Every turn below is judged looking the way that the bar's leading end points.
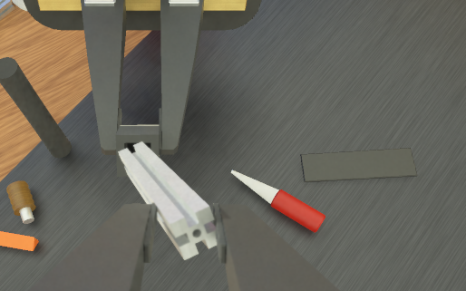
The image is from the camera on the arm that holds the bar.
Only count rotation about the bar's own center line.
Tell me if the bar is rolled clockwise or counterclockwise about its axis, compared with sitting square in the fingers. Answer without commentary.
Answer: Counterclockwise
